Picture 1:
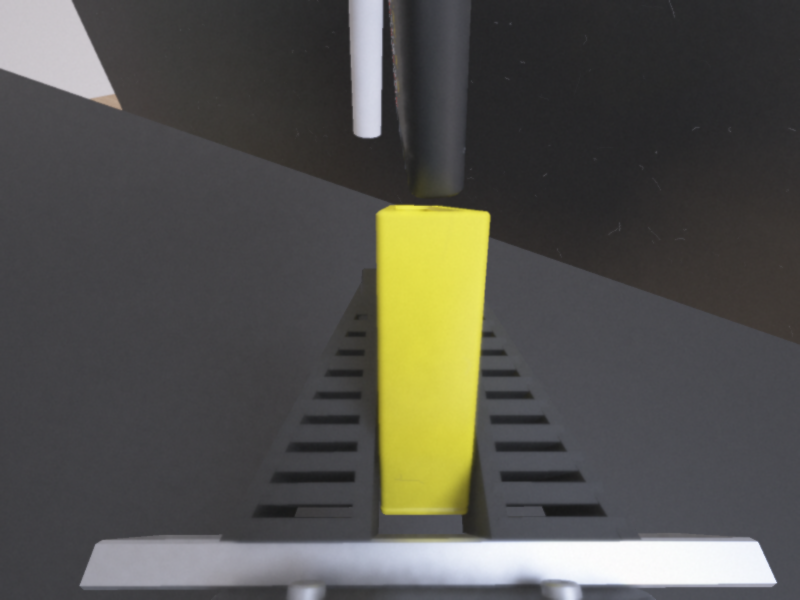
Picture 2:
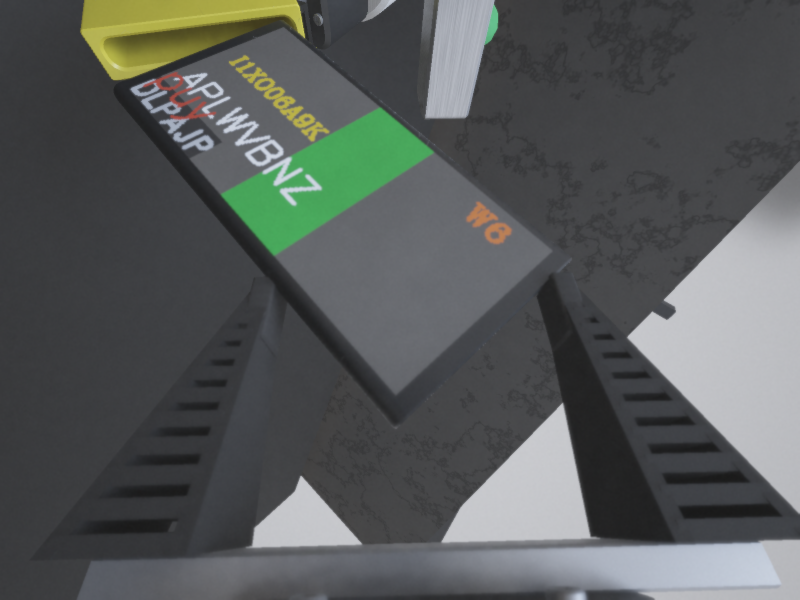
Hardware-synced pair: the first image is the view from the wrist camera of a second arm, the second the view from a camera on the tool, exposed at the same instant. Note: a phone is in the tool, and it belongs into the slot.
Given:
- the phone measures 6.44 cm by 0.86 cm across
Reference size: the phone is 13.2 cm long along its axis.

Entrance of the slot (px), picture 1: (418, 207)
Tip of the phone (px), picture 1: (420, 145)
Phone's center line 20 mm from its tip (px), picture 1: (416, 33)
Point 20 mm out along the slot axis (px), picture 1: (420, 113)
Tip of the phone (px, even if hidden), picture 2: (210, 61)
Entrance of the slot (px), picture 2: (206, 42)
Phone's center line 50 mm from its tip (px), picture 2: (295, 144)
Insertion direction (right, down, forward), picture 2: [-0.36, -0.82, 0.44]
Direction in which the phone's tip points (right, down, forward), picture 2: [-0.67, -0.69, 0.26]
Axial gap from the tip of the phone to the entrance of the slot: 13.6 mm
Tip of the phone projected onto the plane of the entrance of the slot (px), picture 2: (205, 42)
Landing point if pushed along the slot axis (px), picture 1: (419, 207)

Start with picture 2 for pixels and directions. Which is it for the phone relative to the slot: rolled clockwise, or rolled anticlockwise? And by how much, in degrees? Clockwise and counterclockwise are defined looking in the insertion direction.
Anticlockwise, 1°

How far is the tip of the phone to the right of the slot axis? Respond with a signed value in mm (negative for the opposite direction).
0.0

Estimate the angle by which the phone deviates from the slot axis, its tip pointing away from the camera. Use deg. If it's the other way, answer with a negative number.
-1

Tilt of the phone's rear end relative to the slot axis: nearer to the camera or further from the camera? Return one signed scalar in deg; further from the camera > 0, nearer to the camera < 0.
+1

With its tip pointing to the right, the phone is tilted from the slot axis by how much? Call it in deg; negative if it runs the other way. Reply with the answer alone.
-22

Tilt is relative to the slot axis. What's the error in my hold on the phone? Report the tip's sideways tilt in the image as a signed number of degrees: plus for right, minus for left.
-22°

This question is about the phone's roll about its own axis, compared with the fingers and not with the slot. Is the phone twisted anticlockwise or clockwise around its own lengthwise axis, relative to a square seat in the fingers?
Clockwise
